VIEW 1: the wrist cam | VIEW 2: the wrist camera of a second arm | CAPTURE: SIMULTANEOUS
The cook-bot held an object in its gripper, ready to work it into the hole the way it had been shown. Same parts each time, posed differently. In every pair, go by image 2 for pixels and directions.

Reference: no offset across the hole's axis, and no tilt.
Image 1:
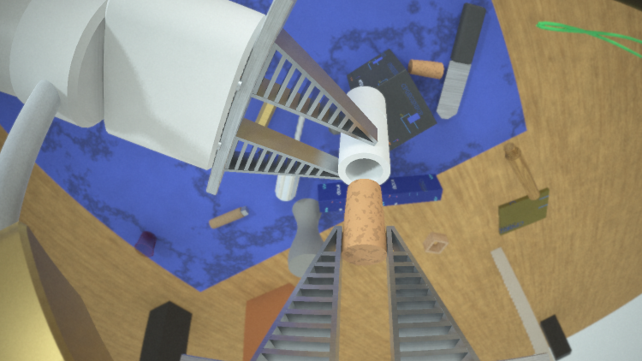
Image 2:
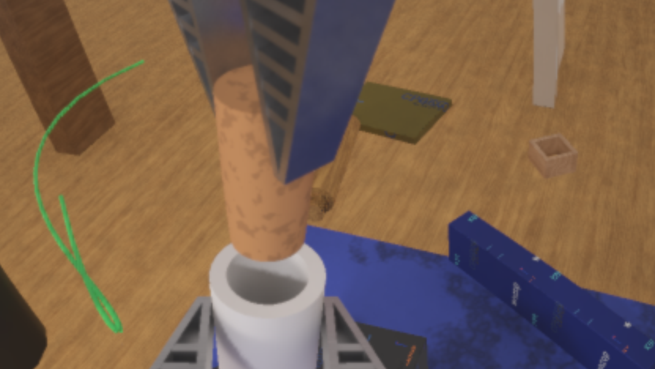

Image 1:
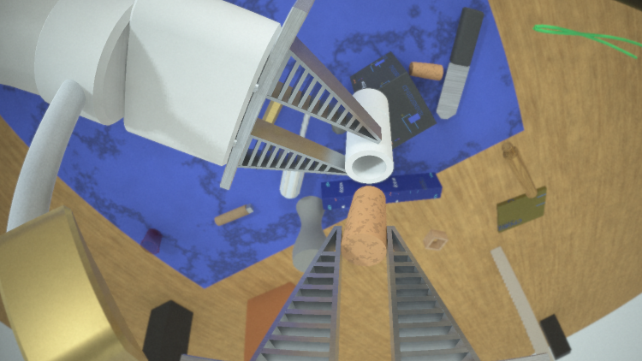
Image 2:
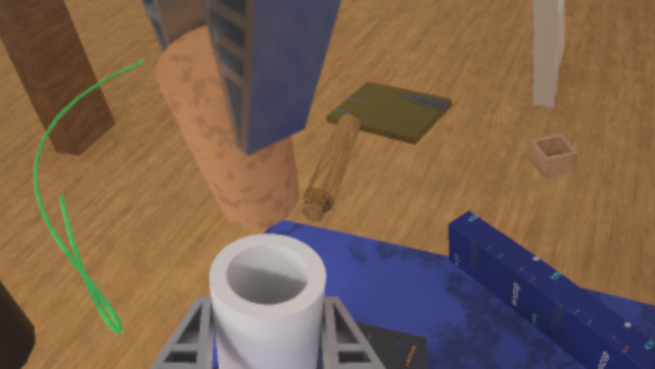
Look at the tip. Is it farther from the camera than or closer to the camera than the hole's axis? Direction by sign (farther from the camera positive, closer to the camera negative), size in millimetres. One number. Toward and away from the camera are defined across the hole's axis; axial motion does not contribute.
-0.9

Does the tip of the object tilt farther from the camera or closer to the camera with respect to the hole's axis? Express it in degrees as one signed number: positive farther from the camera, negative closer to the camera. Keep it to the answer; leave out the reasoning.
+12.6

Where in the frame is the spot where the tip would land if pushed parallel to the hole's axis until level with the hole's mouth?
[260, 276]

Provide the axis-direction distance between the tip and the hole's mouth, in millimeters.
20.6

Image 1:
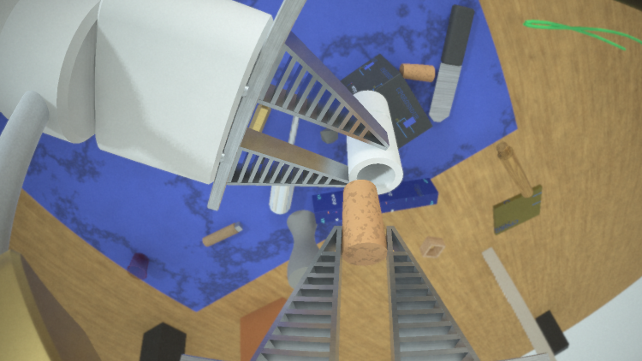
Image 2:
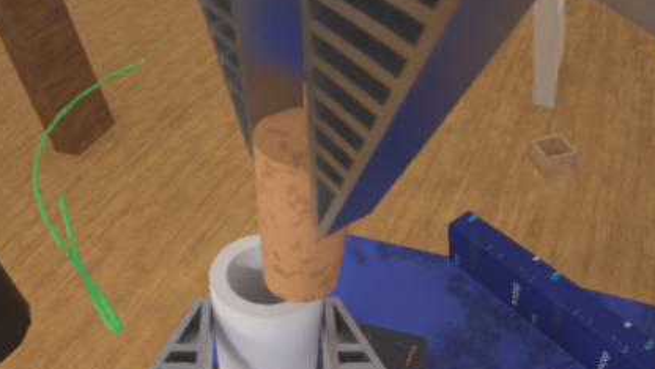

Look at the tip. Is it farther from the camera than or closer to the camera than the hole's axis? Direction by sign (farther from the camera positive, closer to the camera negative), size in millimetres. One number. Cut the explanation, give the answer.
-4.4

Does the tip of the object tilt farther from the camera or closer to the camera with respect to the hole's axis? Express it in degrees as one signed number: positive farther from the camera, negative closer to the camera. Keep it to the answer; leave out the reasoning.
+0.9

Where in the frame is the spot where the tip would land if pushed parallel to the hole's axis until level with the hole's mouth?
[299, 290]

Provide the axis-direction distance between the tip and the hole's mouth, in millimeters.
4.6

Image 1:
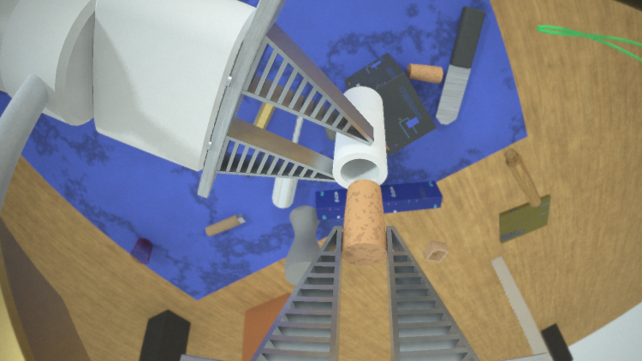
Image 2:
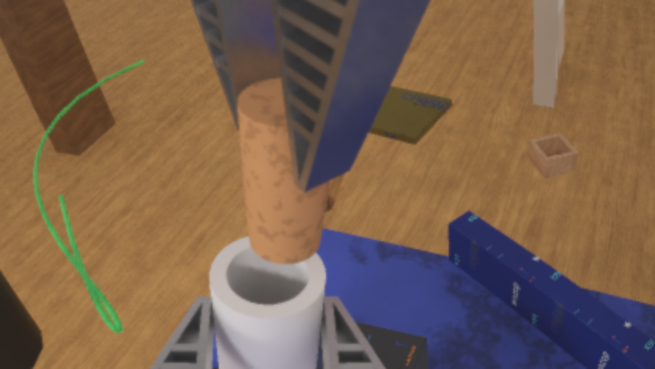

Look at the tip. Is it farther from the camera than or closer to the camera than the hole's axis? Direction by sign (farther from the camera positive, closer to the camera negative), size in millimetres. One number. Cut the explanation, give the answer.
+4.2

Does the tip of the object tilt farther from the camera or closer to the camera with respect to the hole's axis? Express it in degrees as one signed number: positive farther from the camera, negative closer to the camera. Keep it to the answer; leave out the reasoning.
0.0

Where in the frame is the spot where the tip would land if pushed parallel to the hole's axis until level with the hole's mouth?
[284, 258]

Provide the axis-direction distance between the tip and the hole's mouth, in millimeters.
5.5
